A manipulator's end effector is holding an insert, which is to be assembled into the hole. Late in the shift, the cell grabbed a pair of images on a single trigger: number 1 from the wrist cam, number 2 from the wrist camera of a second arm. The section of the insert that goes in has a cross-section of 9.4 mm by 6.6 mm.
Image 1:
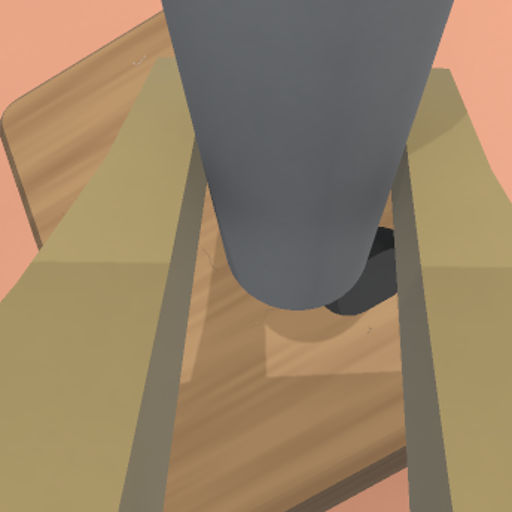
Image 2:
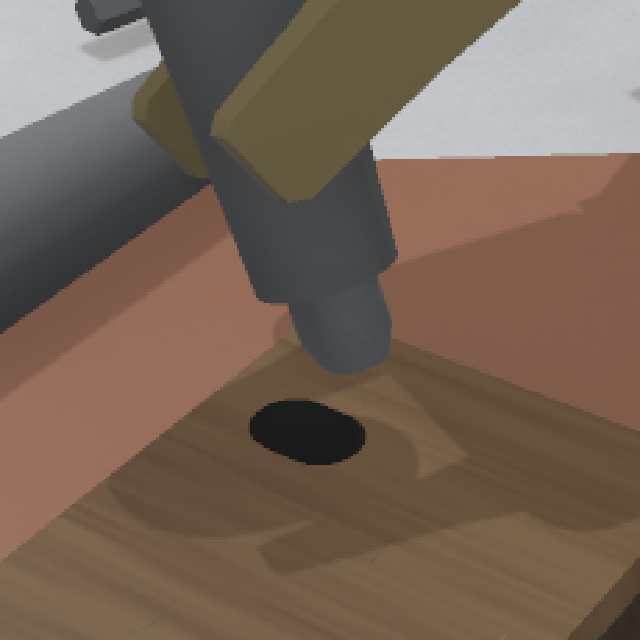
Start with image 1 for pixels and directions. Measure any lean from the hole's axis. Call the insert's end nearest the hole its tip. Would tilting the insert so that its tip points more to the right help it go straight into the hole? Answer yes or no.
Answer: yes
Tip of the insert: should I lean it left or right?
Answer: Right.
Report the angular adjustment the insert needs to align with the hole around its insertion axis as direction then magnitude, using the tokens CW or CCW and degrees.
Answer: CCW 26
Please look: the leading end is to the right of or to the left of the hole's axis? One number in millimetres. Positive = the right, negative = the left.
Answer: -4
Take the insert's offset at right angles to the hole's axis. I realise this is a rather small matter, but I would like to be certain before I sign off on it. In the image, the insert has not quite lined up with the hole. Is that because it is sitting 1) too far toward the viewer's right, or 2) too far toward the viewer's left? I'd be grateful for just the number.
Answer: 2
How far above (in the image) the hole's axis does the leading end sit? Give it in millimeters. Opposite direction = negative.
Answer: -3
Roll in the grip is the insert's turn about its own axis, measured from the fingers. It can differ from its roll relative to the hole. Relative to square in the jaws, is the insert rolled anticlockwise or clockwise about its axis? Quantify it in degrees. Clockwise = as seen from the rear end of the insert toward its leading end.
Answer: 0°
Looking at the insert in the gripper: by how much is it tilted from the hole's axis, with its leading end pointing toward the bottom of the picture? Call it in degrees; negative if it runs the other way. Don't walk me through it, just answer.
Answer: 6
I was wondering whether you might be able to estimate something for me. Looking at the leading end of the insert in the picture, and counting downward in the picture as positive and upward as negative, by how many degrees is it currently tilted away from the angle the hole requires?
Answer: +6°
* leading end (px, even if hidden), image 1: (295, 277)
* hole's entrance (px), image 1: (363, 270)
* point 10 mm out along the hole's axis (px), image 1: (330, 241)
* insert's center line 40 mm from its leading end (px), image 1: (305, 26)
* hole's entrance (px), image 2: (307, 431)
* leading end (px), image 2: (354, 359)
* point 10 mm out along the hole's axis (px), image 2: (302, 330)
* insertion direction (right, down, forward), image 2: [0.04, 0.90, 0.44]
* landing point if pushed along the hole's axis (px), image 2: (356, 445)
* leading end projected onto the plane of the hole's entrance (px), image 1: (325, 299)
